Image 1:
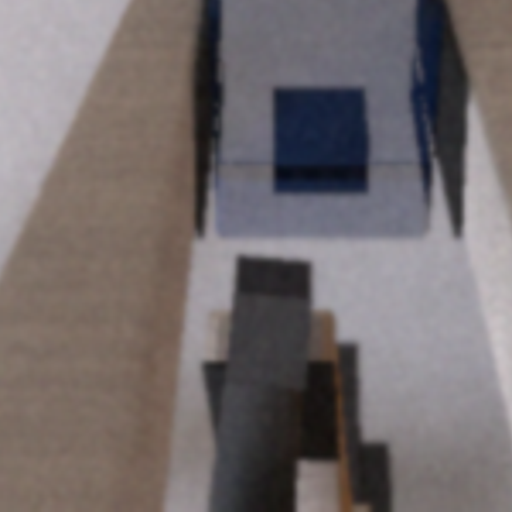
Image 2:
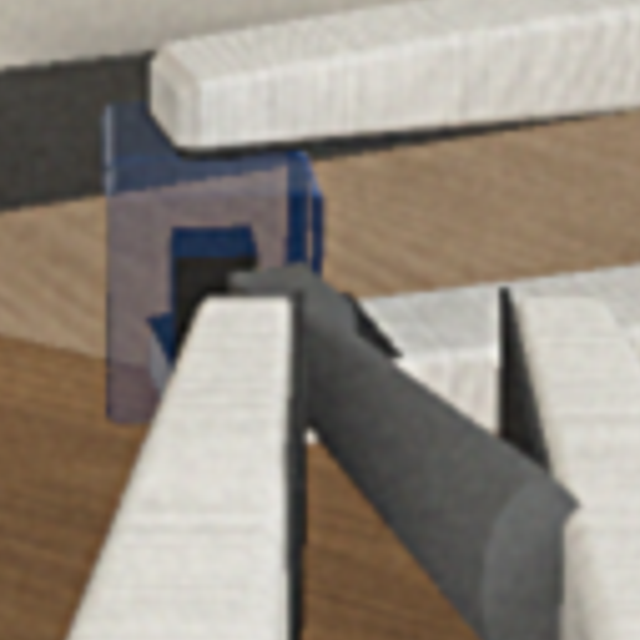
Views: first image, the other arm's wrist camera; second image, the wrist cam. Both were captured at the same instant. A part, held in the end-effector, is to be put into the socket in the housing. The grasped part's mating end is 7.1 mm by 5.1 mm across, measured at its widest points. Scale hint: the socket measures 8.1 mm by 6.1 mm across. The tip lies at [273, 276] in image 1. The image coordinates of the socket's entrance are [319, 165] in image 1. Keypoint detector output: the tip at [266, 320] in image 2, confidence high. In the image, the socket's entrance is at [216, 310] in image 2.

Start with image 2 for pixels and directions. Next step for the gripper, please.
Swing the part's back end 14° left and 2° to the far side, pivoting on its tip. Shift the part 3.2 mm left and 3.4 mm to the far side. Then guide it straight in.
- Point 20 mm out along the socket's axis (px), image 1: [316, 322]
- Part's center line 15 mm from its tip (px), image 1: [260, 422]
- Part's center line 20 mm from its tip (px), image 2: [393, 442]
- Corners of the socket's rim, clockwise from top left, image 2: [173, 258], [259, 255], [257, 361], [173, 365]
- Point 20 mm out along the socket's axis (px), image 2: [241, 452]
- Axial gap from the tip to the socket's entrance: 10.8 mm
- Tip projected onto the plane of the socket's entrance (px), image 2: [249, 255]
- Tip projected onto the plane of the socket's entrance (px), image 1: [273, 187]
